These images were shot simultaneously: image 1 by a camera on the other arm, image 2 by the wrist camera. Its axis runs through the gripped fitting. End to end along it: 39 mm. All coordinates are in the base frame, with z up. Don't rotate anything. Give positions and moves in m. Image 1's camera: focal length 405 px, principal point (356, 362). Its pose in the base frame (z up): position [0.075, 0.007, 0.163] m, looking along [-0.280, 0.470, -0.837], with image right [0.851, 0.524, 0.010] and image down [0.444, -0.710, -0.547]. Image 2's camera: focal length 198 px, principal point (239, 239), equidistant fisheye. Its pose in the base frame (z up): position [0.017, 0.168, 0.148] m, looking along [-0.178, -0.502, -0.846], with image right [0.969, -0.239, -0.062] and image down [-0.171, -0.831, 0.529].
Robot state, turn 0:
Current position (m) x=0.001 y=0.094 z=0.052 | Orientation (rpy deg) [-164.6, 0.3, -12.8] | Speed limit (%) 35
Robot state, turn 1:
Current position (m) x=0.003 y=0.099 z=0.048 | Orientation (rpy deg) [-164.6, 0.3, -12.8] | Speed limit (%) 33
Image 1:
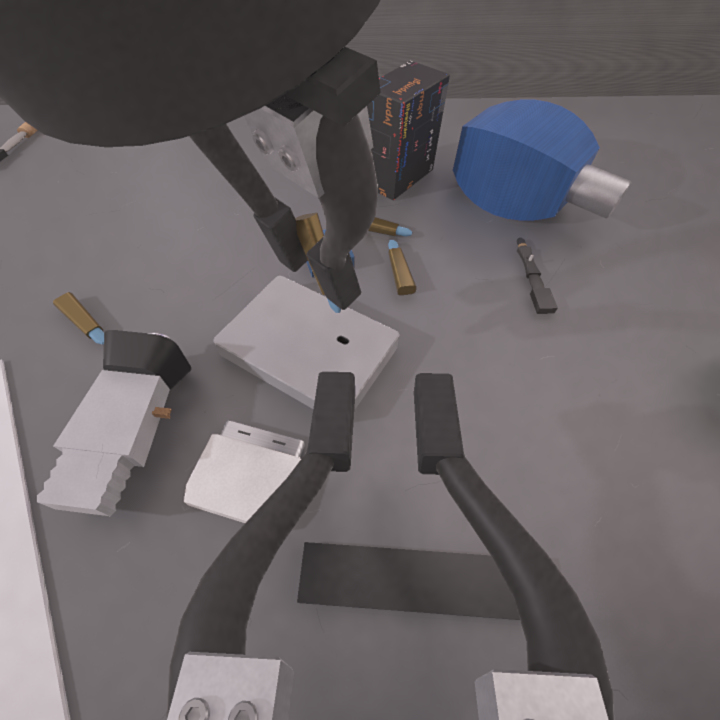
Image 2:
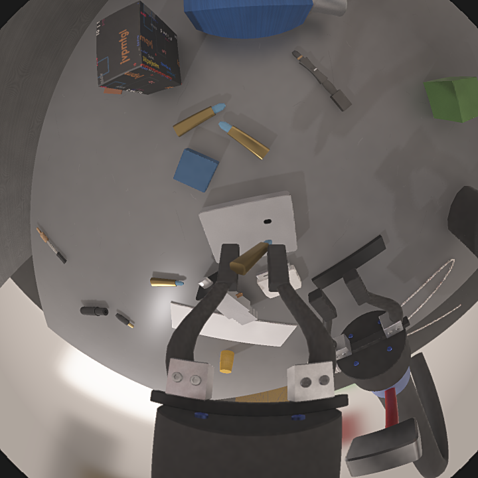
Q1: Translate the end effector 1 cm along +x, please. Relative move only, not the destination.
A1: x=0.010 y=0.000 z=0.000
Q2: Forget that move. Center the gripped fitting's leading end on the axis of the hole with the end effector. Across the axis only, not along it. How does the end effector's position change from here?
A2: x=0.000 y=0.003 z=0.000
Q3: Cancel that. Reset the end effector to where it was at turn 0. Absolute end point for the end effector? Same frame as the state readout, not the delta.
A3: x=0.001 y=0.094 z=0.052
